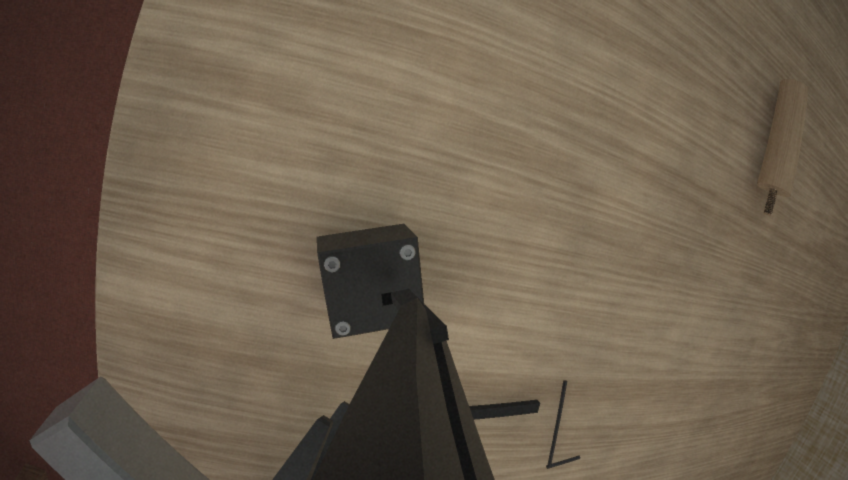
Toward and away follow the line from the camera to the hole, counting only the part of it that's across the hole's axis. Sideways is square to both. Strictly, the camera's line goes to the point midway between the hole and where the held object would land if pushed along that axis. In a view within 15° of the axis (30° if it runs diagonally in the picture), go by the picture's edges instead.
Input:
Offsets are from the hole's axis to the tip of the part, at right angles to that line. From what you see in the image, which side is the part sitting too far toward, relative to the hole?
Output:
The right

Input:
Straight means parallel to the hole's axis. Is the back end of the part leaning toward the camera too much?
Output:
Yes

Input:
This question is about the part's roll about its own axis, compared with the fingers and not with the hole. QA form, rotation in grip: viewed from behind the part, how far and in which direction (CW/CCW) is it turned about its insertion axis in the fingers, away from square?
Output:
24° CW

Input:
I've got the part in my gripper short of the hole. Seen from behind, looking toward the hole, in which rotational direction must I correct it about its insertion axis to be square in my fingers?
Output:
Counter-clockwise

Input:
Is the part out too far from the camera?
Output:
No
